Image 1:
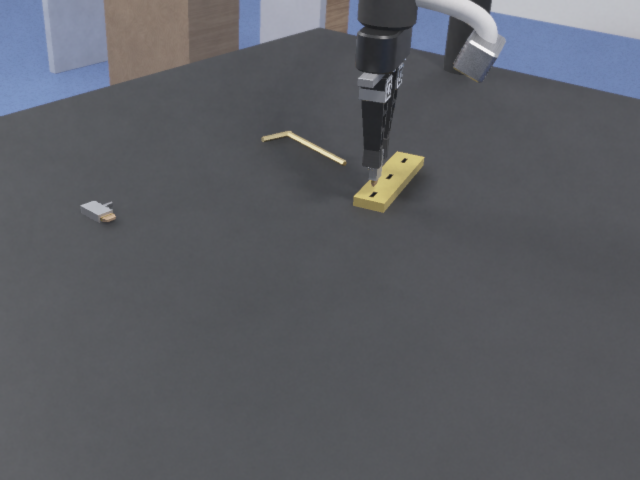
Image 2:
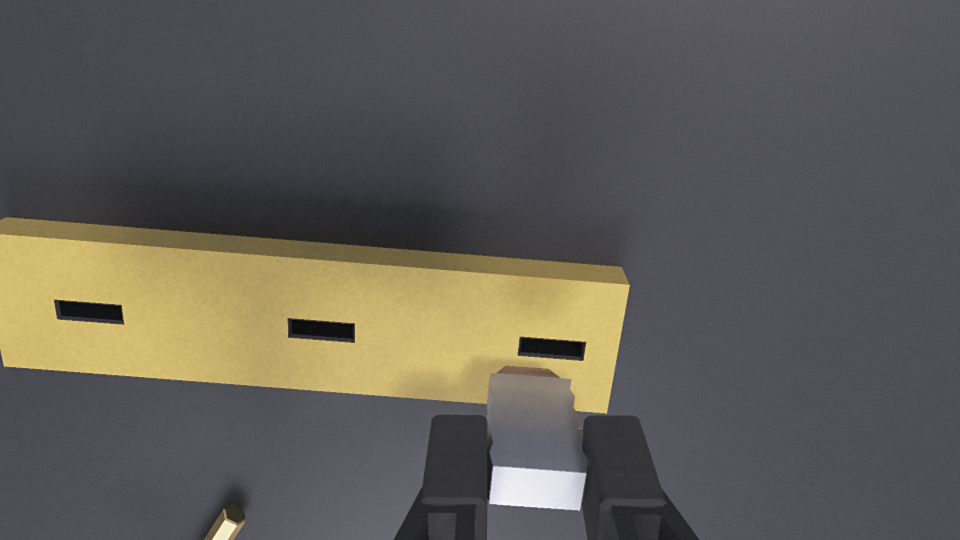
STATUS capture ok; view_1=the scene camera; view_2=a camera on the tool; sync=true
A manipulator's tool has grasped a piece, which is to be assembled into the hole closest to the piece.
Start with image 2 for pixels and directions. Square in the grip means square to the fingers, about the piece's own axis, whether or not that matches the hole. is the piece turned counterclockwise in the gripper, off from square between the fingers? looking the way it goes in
no

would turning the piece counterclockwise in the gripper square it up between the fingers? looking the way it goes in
yes

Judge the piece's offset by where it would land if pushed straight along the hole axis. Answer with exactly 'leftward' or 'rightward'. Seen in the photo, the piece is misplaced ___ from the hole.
leftward

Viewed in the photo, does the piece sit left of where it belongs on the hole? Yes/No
Yes
